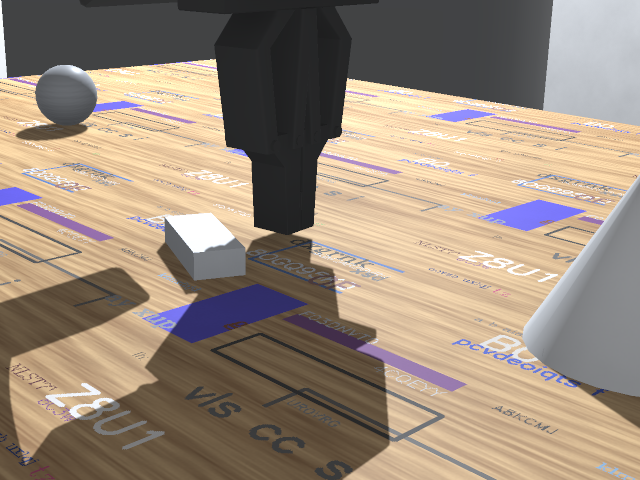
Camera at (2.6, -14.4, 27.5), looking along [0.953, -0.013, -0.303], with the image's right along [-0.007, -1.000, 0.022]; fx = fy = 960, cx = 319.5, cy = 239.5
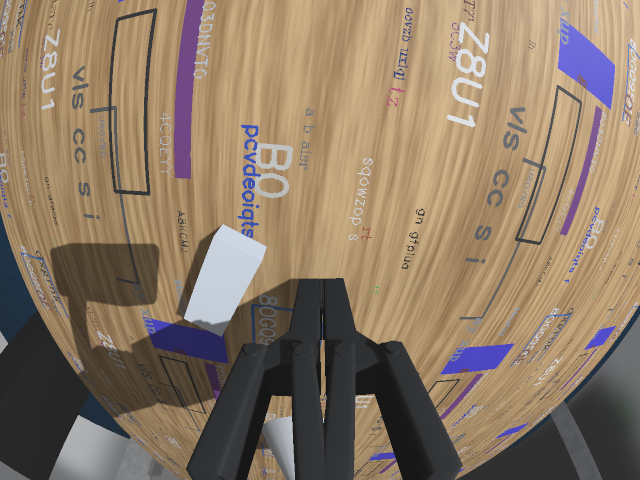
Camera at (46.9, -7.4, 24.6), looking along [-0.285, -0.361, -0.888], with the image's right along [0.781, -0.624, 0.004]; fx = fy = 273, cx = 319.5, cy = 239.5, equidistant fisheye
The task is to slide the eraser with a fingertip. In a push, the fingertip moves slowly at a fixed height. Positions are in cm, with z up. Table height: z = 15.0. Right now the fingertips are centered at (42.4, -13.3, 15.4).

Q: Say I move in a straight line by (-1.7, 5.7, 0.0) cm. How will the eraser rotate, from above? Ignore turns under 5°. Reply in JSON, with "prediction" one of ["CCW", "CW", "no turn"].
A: {"prediction": "CCW"}

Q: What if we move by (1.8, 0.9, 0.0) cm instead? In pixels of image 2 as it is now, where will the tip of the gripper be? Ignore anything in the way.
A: (343, 260)
